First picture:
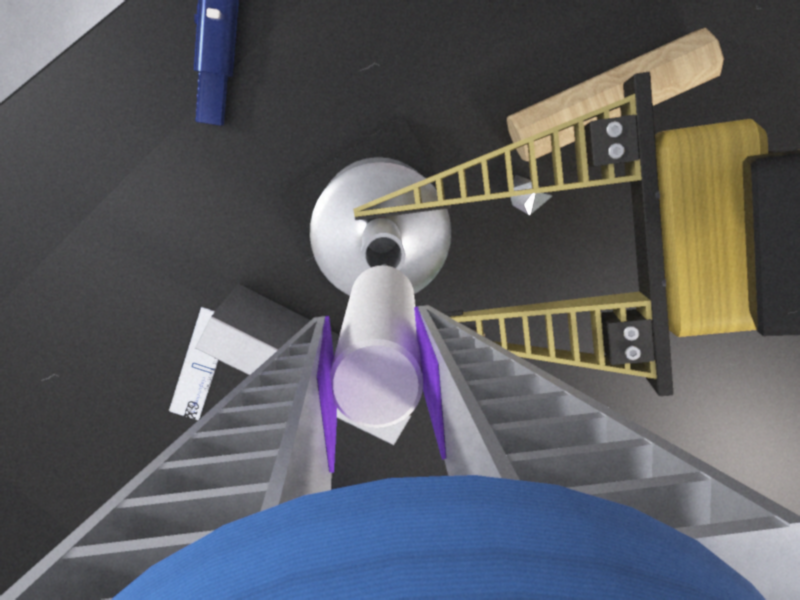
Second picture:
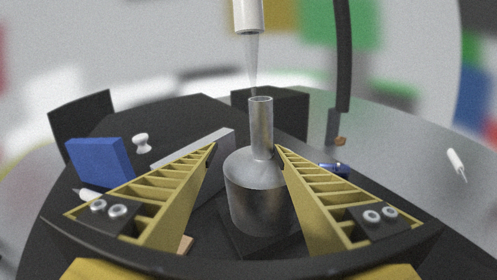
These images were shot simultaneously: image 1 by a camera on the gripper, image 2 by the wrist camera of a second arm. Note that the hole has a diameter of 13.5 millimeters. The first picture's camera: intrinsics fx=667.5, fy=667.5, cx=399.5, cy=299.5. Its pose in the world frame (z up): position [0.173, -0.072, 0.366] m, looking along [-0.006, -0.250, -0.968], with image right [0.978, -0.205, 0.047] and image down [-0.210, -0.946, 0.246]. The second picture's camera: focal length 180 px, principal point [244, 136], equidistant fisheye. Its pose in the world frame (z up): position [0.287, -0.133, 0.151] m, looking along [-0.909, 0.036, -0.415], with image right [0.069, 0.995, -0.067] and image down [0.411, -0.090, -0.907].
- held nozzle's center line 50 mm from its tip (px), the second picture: [249, 21]
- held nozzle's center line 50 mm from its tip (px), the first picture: [382, 301]
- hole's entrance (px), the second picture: [260, 98]
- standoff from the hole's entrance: 2.0 mm
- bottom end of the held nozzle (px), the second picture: [253, 96]
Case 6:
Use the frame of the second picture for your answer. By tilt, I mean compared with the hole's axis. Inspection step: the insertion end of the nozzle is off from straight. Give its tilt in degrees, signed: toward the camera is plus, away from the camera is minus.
2°
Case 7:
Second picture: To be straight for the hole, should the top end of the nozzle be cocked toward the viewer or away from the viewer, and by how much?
Toward the viewer, 2°
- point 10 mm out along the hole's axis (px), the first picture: [384, 260]
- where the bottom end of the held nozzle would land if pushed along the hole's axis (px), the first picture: [384, 266]
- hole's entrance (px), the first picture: [383, 255]
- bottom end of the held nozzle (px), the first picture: [384, 267]
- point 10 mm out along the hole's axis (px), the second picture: [259, 84]
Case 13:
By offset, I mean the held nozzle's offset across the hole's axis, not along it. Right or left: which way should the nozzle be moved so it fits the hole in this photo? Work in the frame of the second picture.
right
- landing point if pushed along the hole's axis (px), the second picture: [254, 99]
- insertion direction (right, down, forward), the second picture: [0.07, 0.91, 0.42]
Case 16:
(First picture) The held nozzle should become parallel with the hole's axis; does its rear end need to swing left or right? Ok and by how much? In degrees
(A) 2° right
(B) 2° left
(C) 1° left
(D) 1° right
A
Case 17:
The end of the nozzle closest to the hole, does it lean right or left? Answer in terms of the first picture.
It leans right.
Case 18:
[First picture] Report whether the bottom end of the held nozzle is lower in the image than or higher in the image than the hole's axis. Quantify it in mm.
lower, 4.3 mm
